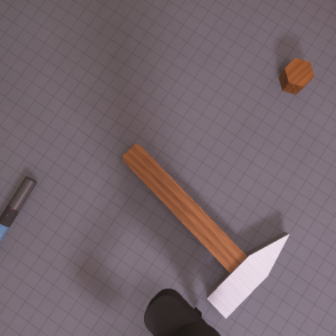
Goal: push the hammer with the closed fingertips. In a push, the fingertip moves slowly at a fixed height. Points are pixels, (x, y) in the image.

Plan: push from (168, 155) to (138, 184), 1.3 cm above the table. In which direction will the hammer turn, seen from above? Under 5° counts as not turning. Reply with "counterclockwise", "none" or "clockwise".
counterclockwise
